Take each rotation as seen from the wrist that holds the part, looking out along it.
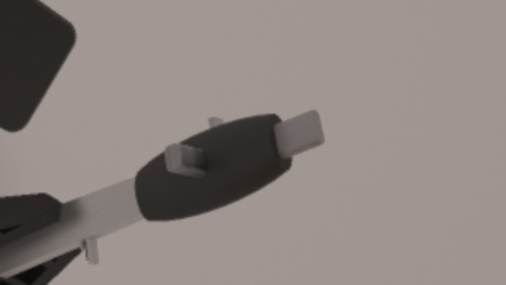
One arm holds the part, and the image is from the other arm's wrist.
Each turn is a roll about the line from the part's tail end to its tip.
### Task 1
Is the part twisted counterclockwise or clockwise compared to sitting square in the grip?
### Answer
clockwise
